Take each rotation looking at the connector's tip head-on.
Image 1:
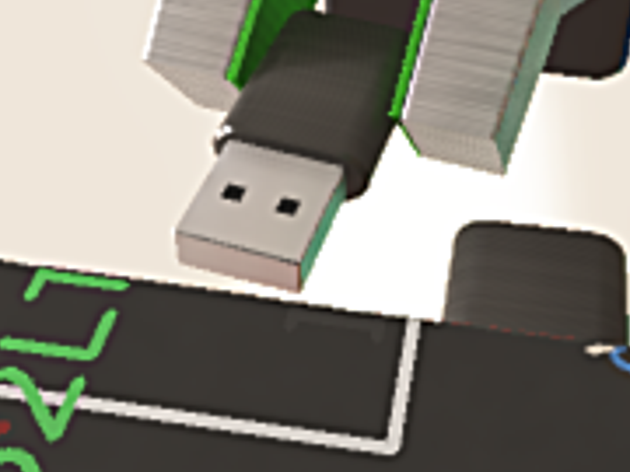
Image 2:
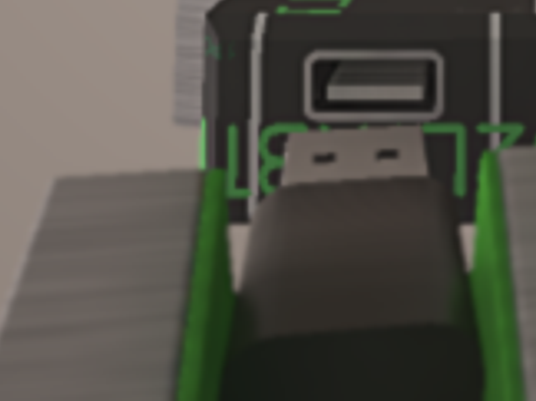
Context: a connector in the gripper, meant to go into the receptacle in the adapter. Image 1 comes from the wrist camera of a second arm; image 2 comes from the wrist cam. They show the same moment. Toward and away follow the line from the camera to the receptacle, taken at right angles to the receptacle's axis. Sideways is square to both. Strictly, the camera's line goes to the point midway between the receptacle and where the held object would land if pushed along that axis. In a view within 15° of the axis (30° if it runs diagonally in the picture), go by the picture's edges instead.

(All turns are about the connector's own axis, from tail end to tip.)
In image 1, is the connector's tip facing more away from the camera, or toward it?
toward
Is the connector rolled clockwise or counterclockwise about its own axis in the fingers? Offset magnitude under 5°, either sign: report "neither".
neither
